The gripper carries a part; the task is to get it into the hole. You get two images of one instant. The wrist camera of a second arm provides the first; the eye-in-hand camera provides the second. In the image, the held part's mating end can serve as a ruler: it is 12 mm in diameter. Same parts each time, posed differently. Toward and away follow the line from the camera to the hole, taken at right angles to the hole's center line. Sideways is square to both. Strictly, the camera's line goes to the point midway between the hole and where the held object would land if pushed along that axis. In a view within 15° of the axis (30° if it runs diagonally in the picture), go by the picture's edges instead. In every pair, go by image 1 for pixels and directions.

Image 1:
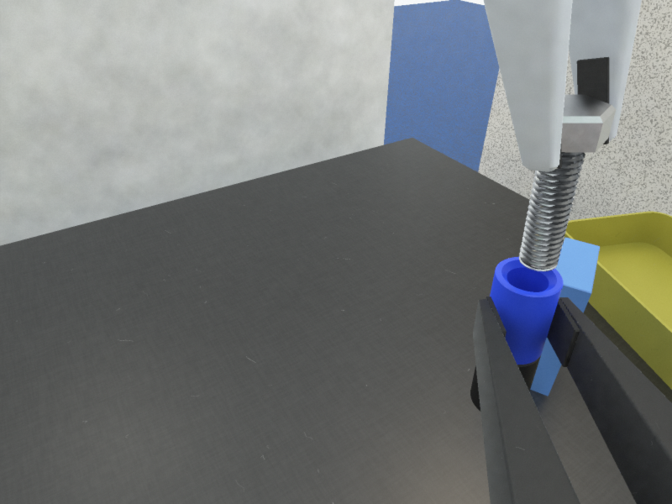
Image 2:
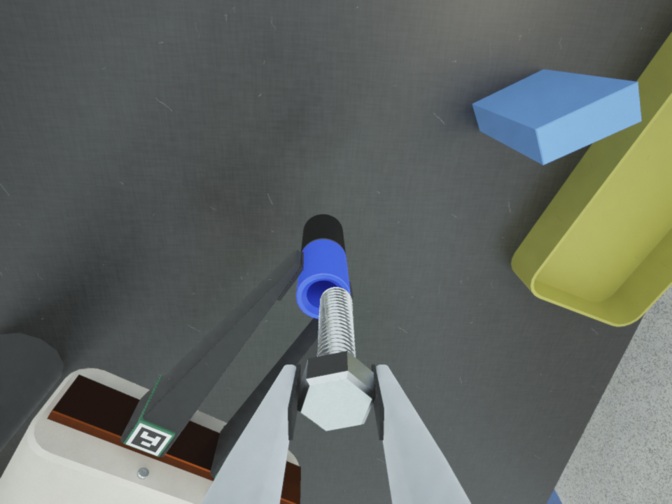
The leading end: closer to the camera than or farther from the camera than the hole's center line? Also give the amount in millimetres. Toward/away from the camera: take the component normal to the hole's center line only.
Farther, 4.5 mm

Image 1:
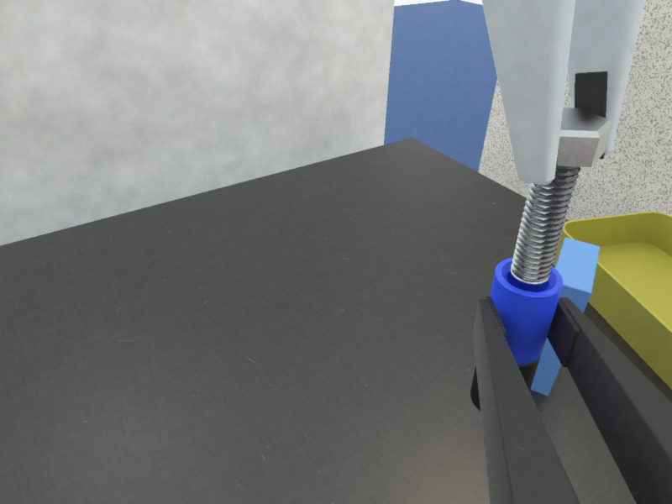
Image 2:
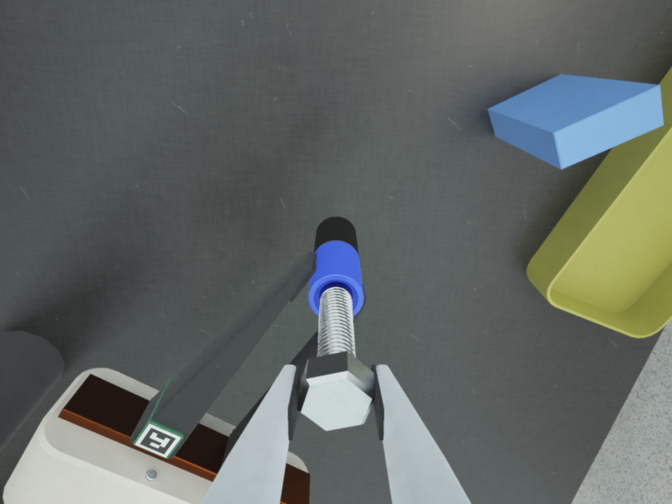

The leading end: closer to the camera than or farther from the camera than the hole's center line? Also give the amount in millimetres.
0.0 mm

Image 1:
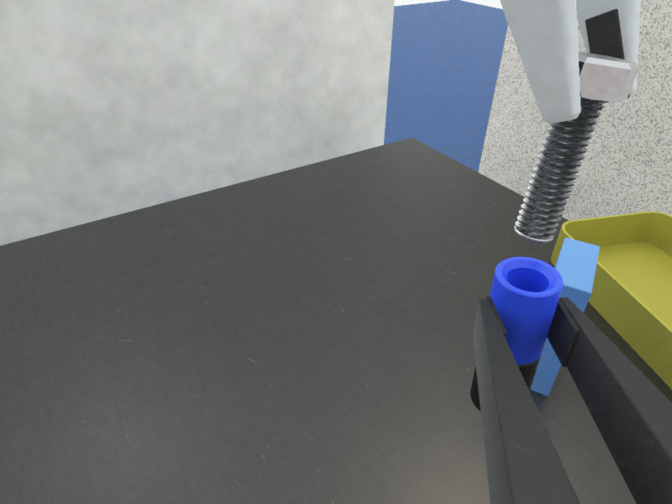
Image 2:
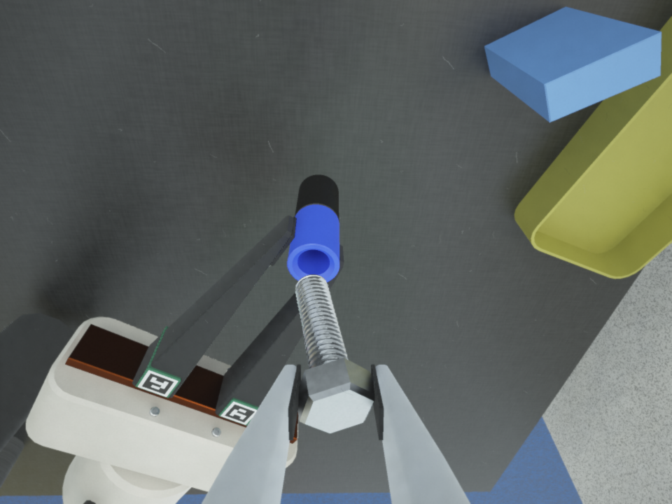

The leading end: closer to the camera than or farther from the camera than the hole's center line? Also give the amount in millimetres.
Farther, 0.9 mm

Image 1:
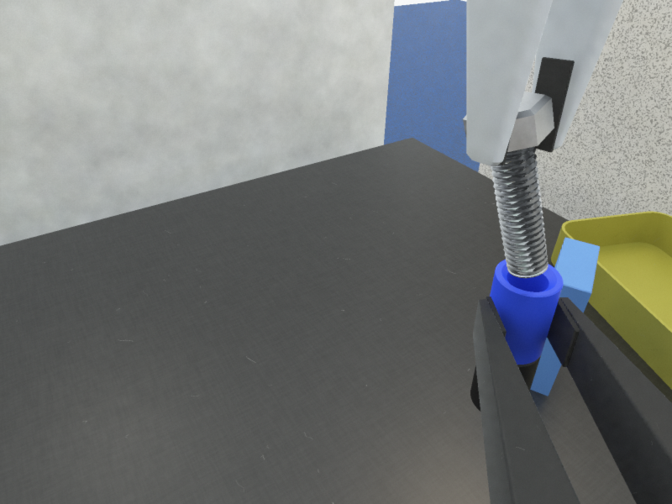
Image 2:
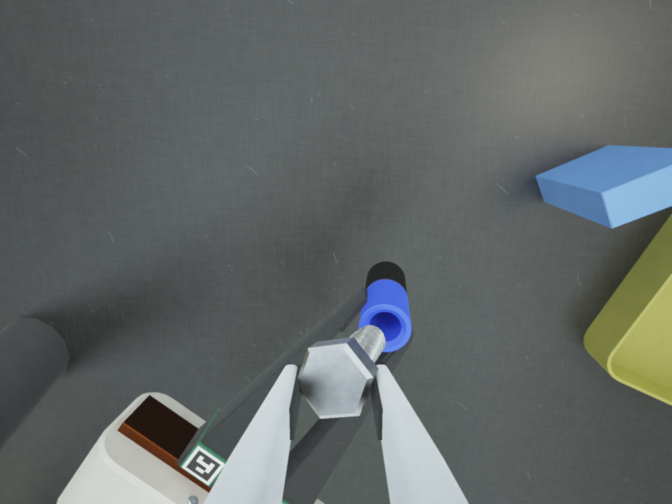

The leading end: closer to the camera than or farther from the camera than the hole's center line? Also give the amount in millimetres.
Closer, 5.5 mm

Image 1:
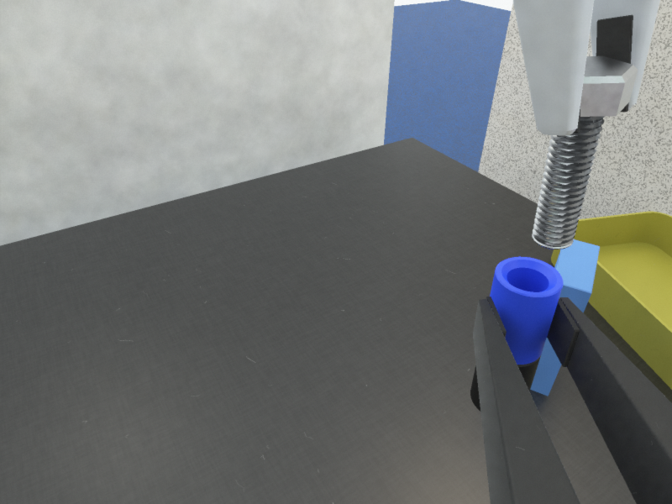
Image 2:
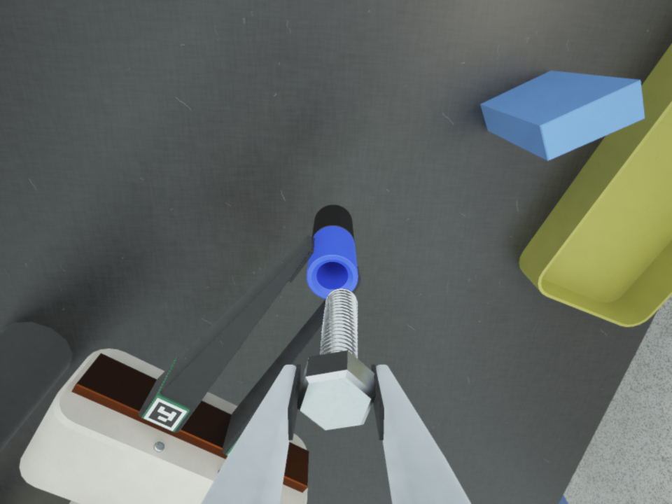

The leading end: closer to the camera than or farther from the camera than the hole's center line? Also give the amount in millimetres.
Farther, 2.1 mm

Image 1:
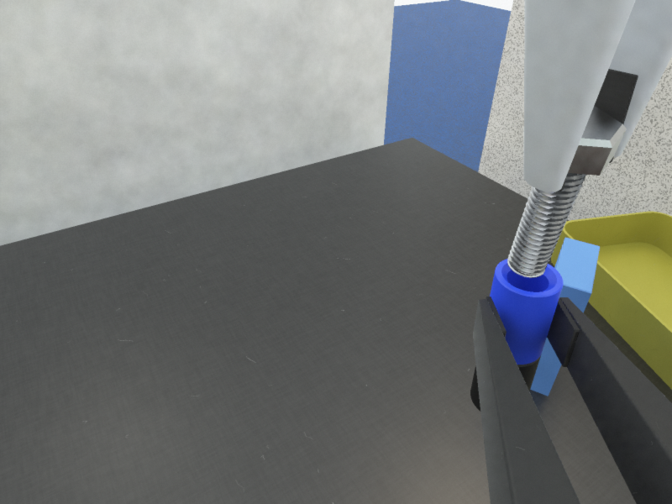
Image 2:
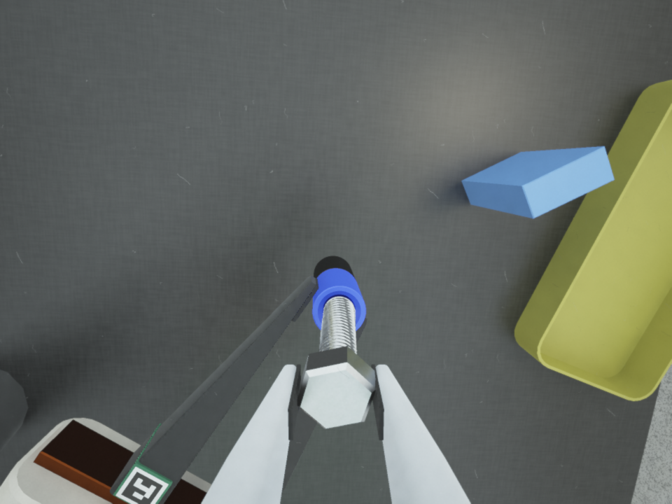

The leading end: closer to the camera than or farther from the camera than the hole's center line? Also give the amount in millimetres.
Farther, 0.7 mm
